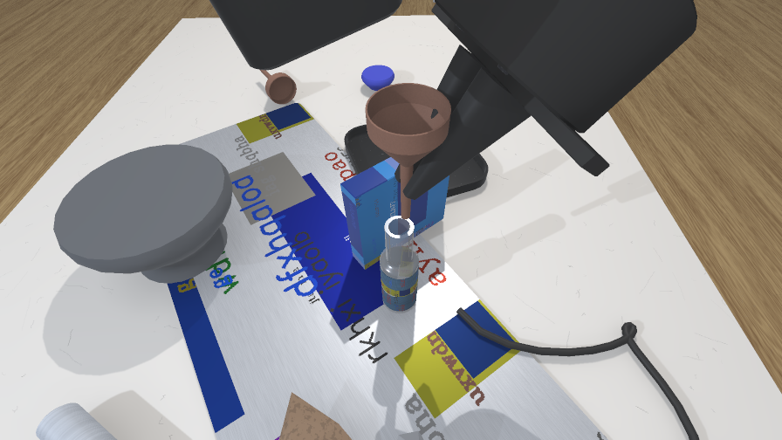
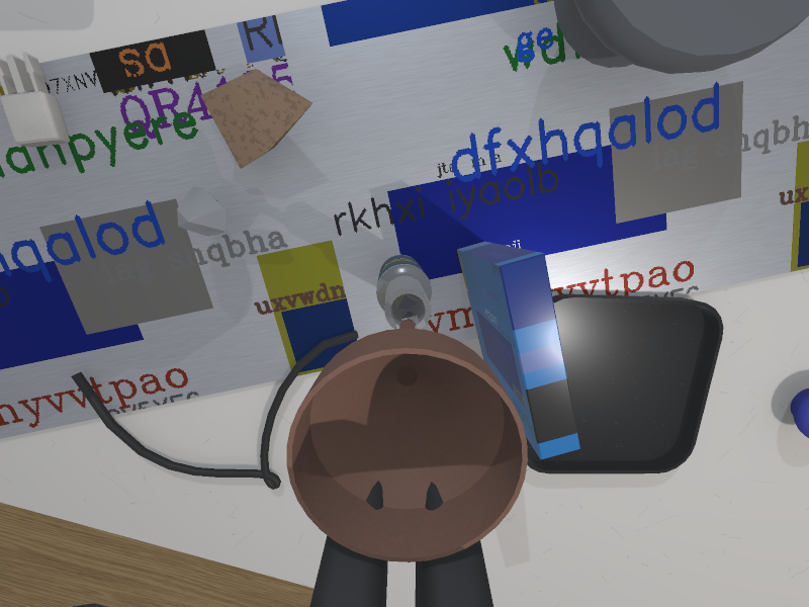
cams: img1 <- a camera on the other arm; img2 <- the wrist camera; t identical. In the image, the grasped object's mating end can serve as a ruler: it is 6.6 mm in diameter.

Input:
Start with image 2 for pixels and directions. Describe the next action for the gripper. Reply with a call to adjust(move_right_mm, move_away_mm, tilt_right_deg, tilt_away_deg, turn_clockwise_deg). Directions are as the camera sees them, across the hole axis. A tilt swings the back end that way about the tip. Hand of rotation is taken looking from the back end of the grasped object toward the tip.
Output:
adjust(1.4, -3.5, 3, 2, 0)
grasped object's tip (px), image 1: (405, 215)
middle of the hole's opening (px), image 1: (399, 226)
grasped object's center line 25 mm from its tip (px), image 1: (406, 186)
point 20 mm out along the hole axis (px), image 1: (399, 204)
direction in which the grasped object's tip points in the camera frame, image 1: [0.01, 0.59, 0.80]
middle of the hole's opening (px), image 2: (408, 310)
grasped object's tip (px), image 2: (407, 327)
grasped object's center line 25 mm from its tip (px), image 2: (407, 350)
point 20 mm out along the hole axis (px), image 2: (411, 325)
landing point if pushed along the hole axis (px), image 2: (406, 320)
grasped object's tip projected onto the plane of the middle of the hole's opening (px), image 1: (405, 225)
